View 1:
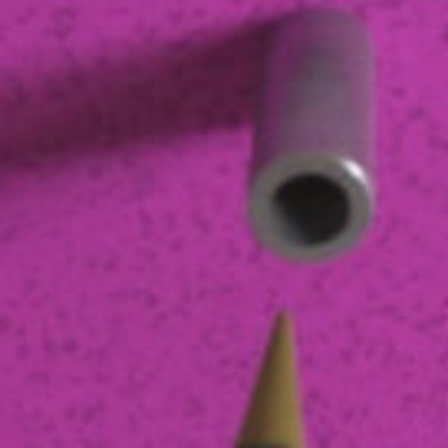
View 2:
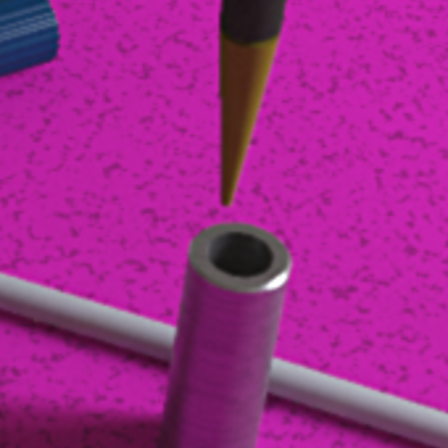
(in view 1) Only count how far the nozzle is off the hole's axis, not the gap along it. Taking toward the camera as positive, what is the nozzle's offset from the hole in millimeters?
-5.6 mm

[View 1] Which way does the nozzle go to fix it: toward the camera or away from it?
Toward the camera, 5.6 mm.

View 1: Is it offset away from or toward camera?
Away

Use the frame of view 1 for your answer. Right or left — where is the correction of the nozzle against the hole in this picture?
Right
